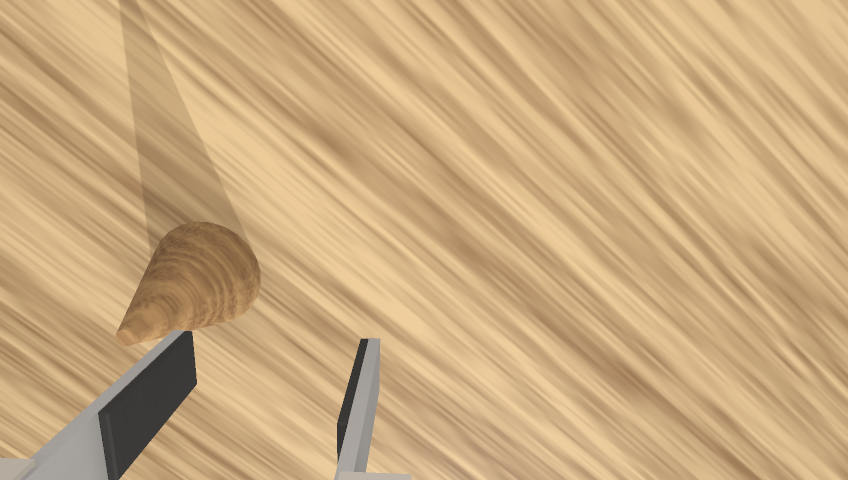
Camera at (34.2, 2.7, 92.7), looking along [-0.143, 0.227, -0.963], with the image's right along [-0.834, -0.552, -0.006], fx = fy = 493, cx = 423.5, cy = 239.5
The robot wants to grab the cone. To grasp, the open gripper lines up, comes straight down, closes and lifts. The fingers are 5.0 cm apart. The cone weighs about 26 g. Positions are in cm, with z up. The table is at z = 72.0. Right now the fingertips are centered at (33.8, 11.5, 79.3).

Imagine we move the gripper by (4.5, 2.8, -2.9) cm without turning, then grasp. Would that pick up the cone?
Yes.
